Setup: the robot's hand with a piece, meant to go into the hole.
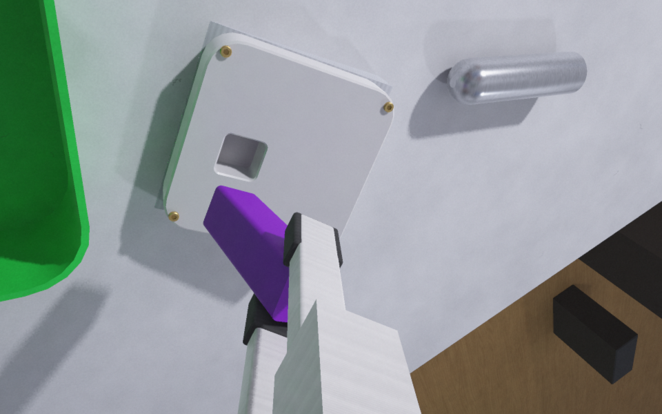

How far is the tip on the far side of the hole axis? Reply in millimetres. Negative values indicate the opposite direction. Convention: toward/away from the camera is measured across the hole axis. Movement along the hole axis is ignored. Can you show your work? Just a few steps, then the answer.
Tip at (230, 210), hole at (240, 158)
Gap along the axis ≈ 27.5 mm
Pushed straight in, it lands at (221, 178)
Its miss has a component of 14.2 px farther from the camera
Scale that way ≈ 2.26 px/mm
Offset = 14.2 / 2.26 = 6.3 mm
So: 6.3
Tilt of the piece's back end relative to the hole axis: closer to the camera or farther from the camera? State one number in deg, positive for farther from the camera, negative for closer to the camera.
-2
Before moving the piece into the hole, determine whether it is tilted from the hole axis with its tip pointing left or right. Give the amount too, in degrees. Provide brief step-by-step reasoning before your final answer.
Tip at (230, 210)
50 mm back along its center line: (286, 273)
If it were straight, that would be at (251, 292)
The difference has a component of 39.3 px right
At about 3.5 px/mm, that's 39.3 / 3.5 = 11.2 mm
Its back end leans asin(11.2 / 50) = 13° that way, so its tip points left
So: left, 13°
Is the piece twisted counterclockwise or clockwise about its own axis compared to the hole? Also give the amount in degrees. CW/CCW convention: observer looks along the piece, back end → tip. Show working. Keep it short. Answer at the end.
Across its tip, its midline runs from (222, 230) to (238, 189)
Matched to the hole, that would run from (224, 231) to (236, 189)
So it's rolled about 5° clockwise
So: clockwise, 5°
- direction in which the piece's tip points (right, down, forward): [-0.48, -0.36, 0.80]
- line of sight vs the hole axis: 24°
